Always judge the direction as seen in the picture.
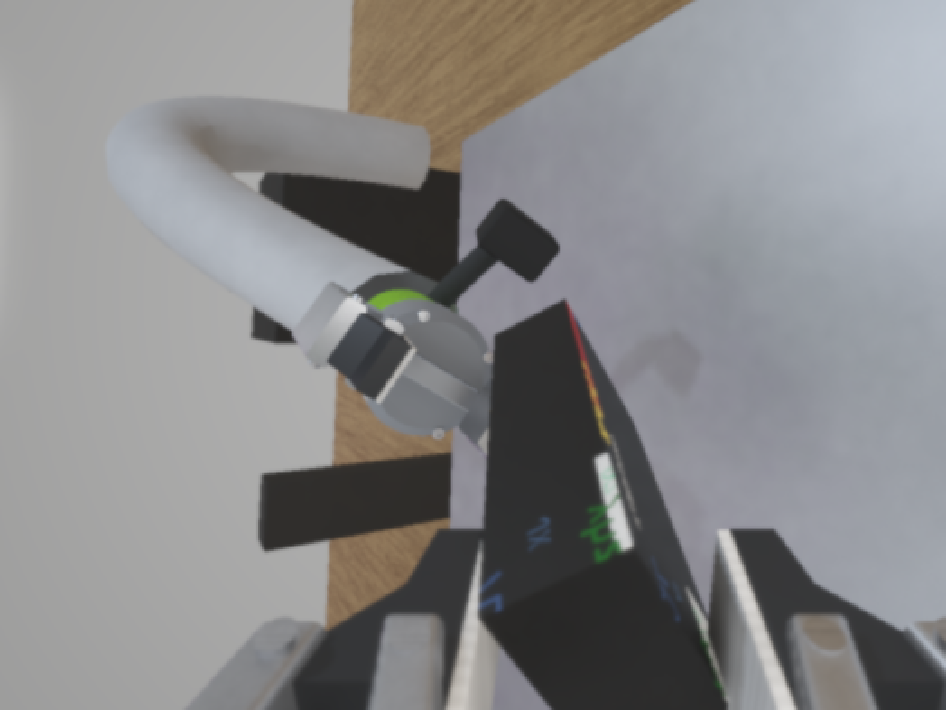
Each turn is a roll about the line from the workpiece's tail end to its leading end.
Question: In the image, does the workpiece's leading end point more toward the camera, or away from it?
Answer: away

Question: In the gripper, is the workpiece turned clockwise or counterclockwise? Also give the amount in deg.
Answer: counterclockwise, 27 deg
